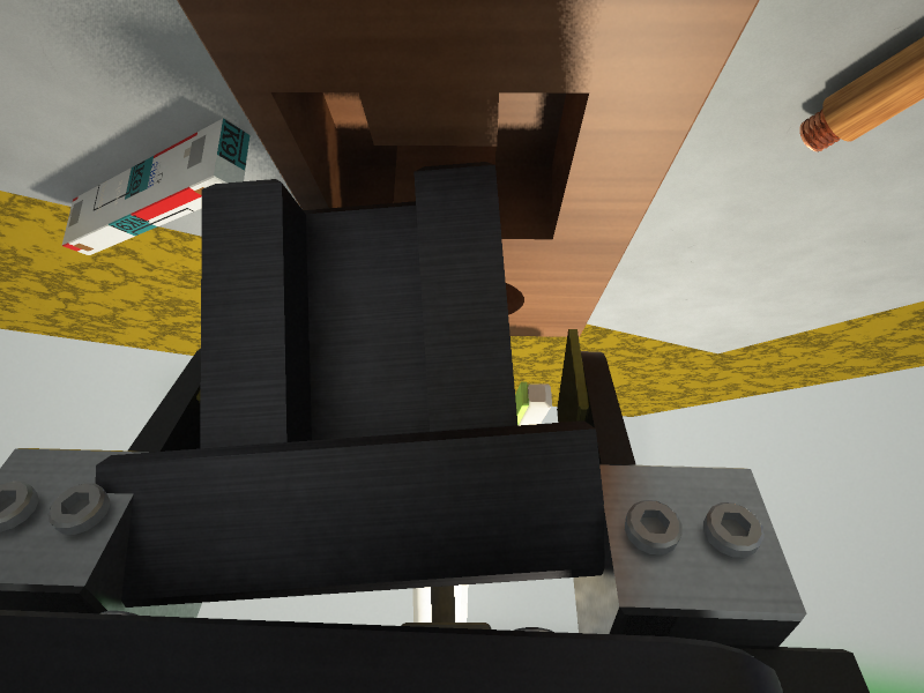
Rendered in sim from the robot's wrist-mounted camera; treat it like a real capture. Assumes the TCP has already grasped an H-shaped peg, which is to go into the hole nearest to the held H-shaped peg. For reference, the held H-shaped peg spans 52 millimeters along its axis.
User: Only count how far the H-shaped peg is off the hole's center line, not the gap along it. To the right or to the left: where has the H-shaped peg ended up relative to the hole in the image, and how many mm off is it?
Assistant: To the left, 10 mm

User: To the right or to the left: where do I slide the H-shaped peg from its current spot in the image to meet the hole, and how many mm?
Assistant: To the right, 10 mm

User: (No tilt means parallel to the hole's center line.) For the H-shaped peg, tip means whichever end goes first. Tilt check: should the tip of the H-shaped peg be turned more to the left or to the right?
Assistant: right

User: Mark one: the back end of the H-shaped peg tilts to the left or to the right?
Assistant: right

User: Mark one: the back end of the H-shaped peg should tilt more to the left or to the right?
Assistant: left

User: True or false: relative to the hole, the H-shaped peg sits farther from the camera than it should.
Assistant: True

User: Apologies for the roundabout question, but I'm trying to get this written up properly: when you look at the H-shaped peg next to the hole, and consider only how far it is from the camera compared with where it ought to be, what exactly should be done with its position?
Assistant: Move it closer to the camera

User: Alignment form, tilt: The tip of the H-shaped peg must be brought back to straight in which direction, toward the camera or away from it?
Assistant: The tip must be brought back 5.4° away from the camera.

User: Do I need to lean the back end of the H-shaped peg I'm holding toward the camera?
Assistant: Yes.

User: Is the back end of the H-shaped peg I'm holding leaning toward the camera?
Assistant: No.
